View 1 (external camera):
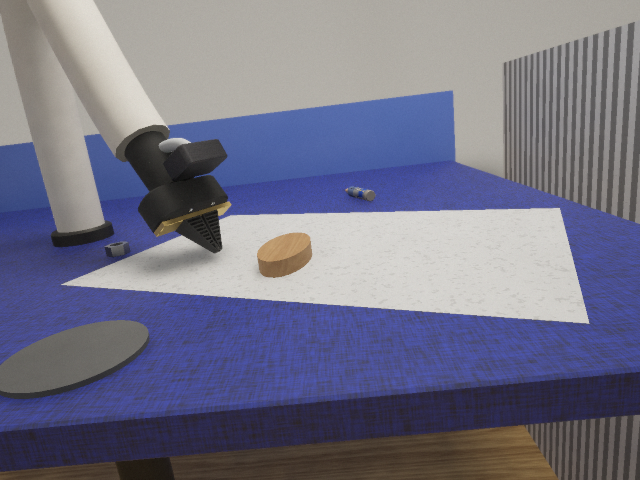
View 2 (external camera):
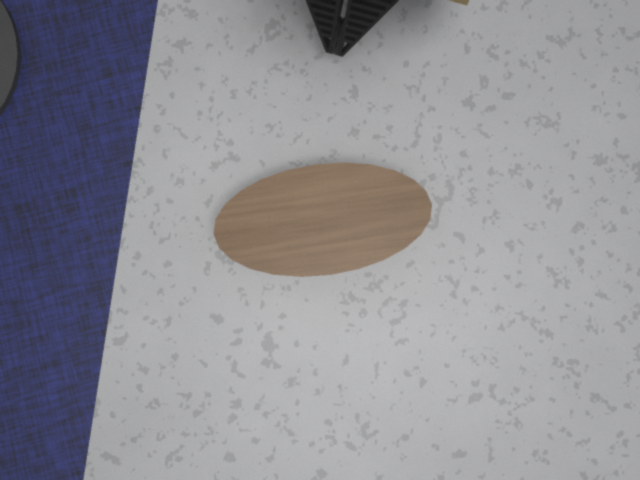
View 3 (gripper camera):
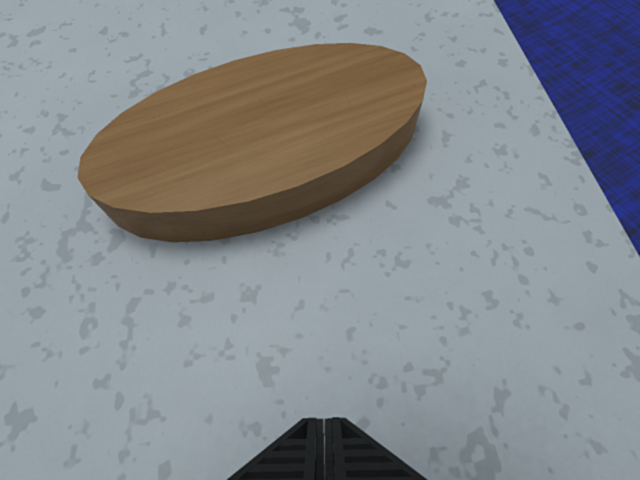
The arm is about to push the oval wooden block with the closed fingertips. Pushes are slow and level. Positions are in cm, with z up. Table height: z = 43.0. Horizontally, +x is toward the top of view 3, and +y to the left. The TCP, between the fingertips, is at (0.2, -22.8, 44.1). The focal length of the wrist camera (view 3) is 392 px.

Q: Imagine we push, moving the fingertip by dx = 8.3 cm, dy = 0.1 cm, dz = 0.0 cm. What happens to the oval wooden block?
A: It slides, and turns counterclockwise by about 25° (seen from above).

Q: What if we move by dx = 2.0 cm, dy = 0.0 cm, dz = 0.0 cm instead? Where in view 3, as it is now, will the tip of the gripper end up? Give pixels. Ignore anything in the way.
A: (323, 335)
